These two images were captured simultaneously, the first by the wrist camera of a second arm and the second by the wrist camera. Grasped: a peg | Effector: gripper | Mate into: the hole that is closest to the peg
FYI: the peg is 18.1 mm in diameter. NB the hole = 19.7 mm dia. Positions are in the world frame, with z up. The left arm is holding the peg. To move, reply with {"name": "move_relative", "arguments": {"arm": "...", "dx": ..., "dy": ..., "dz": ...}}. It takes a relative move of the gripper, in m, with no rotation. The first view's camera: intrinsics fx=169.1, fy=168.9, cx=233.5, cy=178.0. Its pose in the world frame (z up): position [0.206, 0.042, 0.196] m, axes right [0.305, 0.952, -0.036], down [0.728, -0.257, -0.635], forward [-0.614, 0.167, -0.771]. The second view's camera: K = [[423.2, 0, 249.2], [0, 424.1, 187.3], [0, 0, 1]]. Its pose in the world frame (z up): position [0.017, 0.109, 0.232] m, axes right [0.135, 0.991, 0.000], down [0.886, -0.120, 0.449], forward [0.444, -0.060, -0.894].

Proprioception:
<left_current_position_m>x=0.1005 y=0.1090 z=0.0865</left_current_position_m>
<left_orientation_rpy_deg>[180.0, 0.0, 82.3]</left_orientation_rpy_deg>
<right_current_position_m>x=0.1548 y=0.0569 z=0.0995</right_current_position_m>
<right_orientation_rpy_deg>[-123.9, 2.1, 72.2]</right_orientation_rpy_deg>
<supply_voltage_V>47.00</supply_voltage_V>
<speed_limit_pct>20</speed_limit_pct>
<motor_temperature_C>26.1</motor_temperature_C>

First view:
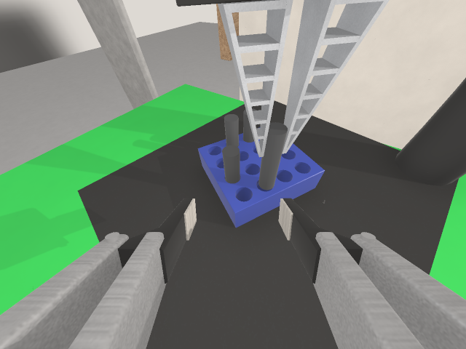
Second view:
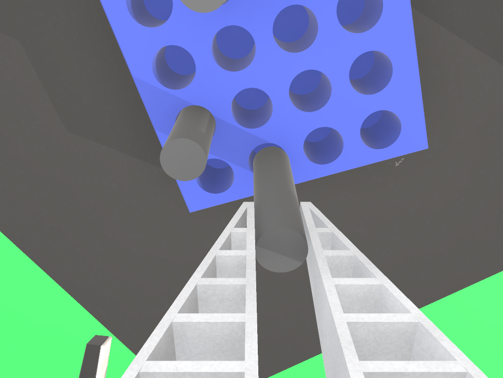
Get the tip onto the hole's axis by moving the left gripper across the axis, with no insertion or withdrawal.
{"name": "move_relative", "arguments": {"arm": "left", "dx": -0.0005, "dy": -0.0015, "dz": 0.0000}}

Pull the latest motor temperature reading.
26.1 C
